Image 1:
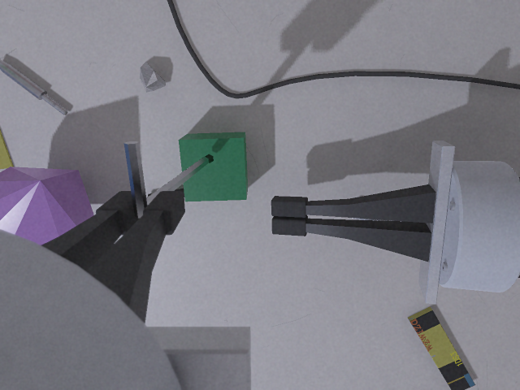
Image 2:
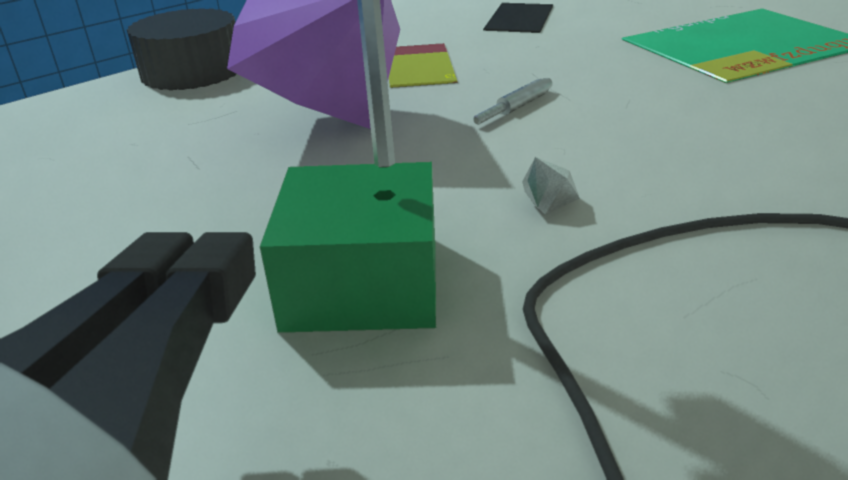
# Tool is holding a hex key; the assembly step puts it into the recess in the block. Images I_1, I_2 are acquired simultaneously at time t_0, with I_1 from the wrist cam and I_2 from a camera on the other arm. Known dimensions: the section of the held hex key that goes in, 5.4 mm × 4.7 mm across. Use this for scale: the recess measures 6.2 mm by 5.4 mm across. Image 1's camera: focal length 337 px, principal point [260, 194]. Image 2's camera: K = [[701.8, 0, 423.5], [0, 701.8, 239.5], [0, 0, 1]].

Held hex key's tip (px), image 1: [205, 160]
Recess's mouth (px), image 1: [209, 158]
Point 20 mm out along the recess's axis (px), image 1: [204, 165]
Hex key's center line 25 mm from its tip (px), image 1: [189, 172]
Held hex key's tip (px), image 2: [385, 165]
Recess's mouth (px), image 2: [384, 195]
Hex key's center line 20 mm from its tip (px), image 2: [377, 87]
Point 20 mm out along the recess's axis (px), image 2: [378, 125]
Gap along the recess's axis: 8 mm
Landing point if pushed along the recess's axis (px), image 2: [387, 192]
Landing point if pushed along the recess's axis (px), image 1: [207, 157]
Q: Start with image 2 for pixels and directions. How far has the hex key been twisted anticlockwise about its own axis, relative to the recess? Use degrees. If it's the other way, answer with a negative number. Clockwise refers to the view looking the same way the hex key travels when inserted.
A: -2
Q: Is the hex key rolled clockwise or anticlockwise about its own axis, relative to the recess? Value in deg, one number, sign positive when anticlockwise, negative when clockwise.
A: -2
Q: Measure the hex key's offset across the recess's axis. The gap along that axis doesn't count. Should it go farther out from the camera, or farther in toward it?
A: Farther in toward the camera, 1 mm.
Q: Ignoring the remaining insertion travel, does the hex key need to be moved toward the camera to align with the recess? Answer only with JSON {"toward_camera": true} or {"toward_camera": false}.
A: {"toward_camera": true}
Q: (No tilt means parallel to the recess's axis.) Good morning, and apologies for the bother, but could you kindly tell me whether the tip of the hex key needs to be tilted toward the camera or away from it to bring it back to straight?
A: Away
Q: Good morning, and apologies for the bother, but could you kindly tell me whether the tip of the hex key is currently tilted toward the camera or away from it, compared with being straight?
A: Toward
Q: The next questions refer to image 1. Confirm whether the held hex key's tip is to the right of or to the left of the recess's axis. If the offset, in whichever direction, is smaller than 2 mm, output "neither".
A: neither
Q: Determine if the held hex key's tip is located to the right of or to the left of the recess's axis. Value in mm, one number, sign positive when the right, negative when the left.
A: -1
